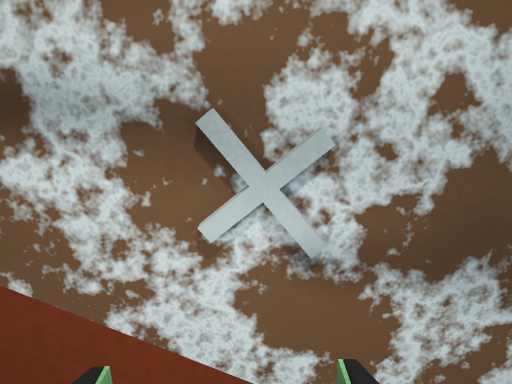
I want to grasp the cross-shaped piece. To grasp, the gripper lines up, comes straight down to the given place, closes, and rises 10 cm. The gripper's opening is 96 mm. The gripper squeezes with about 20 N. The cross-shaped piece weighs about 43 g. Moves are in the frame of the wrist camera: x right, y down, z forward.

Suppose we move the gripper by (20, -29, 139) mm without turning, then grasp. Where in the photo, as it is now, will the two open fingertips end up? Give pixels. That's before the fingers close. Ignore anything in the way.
(207, 252) and (320, 248)

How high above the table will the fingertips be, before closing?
5 mm

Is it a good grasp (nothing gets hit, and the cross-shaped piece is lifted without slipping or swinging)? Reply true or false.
false
